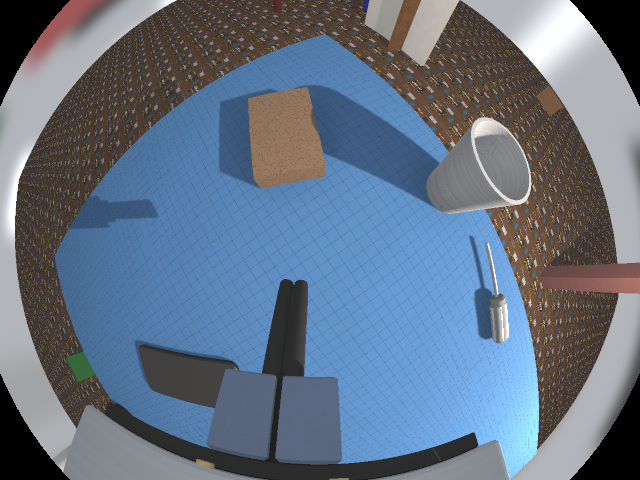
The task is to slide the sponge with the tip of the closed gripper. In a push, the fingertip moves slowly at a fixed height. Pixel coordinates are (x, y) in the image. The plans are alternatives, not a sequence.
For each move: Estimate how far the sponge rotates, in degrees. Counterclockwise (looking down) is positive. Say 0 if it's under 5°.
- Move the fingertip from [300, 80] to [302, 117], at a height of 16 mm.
-21
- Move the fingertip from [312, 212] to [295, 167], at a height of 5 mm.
0
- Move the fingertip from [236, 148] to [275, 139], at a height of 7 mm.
0
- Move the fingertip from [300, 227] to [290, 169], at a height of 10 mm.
0
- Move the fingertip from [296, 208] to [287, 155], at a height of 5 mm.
0
